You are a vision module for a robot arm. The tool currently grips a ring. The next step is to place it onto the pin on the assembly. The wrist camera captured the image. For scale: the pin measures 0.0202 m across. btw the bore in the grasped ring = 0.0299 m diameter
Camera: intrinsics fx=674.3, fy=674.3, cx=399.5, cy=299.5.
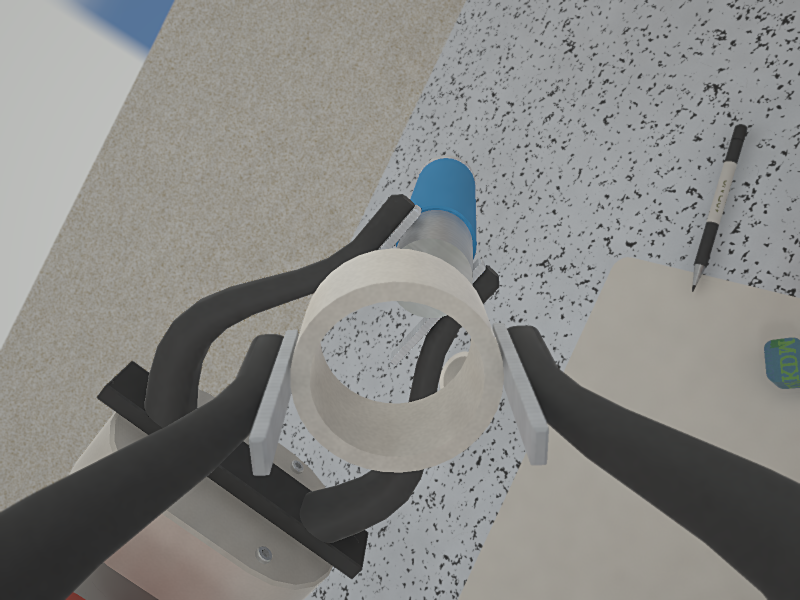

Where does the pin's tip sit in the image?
[430, 279]
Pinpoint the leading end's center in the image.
[395, 336]
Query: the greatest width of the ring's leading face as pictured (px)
185
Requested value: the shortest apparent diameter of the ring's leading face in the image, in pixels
168
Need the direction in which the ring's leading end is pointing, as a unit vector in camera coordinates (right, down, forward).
[-0.02, -0.36, 0.93]
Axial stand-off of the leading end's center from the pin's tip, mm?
31.2 mm
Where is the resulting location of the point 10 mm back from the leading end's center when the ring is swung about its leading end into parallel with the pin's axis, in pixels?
[390, 359]
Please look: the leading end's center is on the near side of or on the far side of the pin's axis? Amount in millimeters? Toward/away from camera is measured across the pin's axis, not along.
2.0 mm to the far side
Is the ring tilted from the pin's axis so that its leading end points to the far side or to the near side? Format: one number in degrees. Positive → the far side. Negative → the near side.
2
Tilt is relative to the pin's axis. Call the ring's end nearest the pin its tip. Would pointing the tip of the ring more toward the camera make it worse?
No
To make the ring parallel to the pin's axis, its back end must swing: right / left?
left
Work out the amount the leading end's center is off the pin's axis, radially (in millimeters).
5.1
